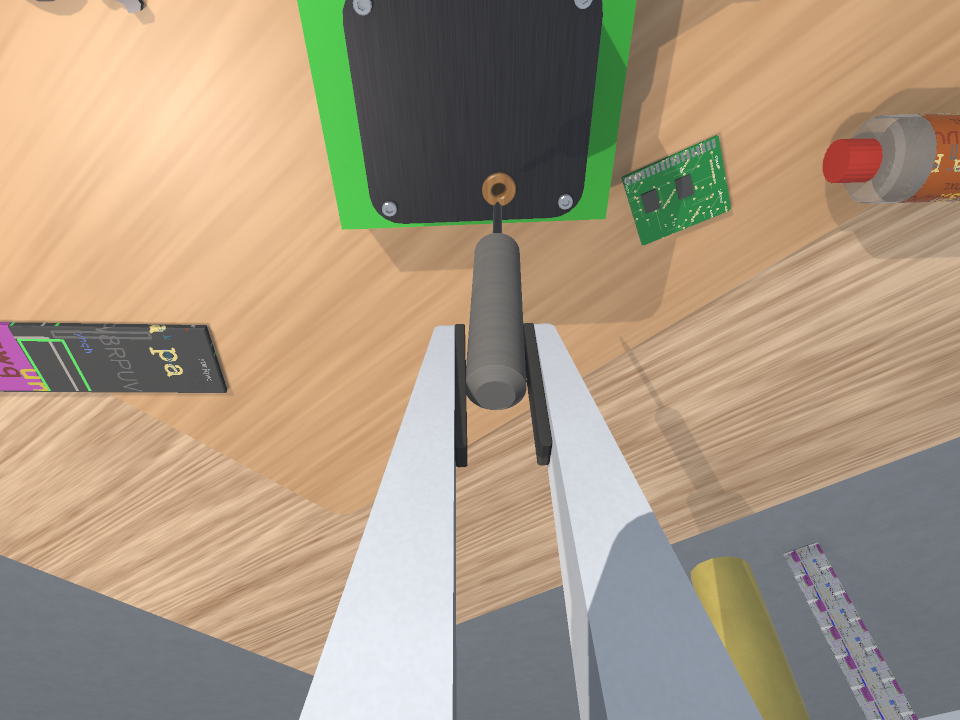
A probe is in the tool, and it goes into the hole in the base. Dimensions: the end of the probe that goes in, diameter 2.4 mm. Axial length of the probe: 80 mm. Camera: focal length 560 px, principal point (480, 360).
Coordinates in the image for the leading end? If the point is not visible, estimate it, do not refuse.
(497, 201)
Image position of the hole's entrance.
(499, 191)
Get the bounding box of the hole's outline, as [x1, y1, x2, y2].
[491, 183, 506, 198]
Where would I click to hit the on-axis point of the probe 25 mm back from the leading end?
(497, 244)
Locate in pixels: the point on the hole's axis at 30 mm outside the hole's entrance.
(508, 239)
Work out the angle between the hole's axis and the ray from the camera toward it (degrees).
25
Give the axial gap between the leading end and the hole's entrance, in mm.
10.7
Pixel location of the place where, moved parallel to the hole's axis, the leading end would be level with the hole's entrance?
(494, 186)
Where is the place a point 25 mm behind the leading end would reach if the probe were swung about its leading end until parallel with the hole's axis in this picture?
(505, 245)
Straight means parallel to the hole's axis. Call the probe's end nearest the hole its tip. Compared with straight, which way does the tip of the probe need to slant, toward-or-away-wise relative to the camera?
Toward the camera
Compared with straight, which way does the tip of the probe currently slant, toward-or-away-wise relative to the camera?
Away from the camera
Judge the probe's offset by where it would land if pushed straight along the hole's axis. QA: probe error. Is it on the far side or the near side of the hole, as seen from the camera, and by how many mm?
Near side, 1.8 mm
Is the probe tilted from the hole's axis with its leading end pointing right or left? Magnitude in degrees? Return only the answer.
4° right
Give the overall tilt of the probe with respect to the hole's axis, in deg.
5
